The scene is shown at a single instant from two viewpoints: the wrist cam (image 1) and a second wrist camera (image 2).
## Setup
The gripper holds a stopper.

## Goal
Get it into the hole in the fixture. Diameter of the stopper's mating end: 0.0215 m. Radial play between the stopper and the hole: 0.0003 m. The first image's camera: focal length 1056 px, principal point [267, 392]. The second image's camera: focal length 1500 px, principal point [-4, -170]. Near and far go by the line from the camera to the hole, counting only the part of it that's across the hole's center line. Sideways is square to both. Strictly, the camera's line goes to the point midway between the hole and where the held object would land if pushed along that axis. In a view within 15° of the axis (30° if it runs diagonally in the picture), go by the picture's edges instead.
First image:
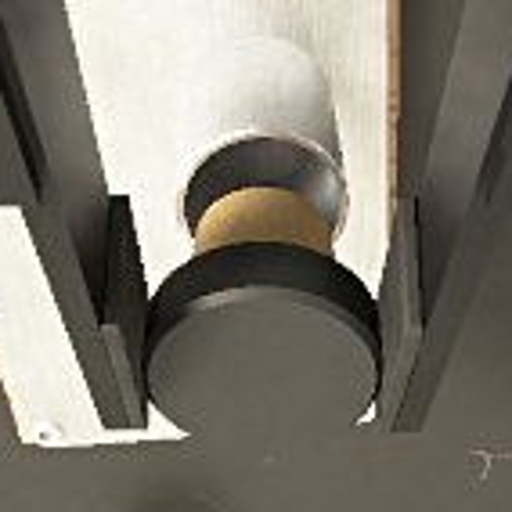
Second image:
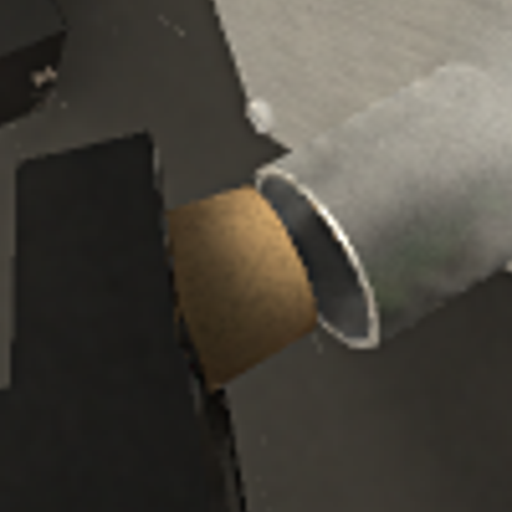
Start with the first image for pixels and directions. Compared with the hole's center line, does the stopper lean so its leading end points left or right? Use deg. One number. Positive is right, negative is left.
2.4
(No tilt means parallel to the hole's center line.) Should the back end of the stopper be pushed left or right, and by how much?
Right, 2.4°
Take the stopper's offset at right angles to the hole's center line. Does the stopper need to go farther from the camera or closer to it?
Closer to the camera, by 4 mm.
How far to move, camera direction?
4 mm toward the camera.
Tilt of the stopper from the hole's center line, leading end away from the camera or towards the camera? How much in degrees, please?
towards, 6.1°
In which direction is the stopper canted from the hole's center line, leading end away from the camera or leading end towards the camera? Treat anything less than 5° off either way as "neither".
towards
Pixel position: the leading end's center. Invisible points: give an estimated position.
[263, 241]
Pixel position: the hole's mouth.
[262, 208]
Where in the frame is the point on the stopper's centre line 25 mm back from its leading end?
[262, 373]
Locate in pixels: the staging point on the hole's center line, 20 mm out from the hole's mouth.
[267, 294]
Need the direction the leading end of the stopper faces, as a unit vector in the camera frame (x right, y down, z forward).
[0.00, -0.75, 0.66]
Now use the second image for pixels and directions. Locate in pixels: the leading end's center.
[277, 258]
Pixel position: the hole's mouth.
[312, 258]
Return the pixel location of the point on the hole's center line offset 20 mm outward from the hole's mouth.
[175, 338]
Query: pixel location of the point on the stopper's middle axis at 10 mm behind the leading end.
[205, 290]
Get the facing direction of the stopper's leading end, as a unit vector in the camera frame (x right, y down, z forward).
[0.92, -0.34, 0.20]
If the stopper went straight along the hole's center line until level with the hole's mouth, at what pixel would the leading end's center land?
[296, 246]
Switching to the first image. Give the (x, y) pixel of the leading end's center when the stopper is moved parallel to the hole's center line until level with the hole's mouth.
[262, 229]
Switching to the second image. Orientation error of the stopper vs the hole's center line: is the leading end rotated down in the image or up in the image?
down
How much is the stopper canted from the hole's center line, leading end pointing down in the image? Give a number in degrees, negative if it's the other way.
5.5
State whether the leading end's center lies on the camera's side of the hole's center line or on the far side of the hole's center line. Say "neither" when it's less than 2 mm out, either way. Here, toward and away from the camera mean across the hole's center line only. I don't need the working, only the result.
far side
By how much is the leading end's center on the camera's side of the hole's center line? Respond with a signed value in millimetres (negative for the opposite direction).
-3
